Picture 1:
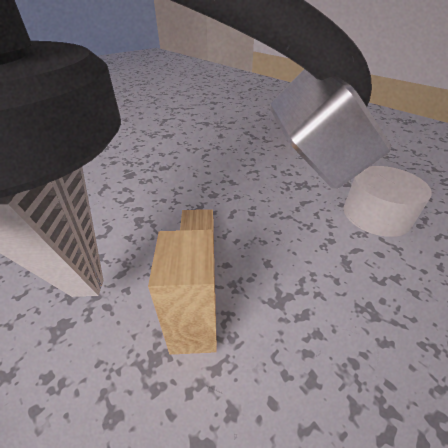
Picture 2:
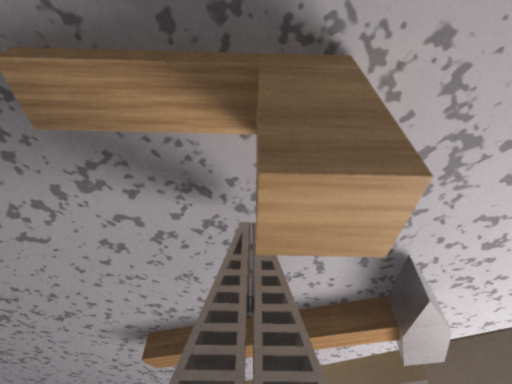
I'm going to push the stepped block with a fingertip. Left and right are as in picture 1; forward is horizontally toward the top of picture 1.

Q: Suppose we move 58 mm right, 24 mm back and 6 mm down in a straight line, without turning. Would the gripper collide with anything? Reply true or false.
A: true
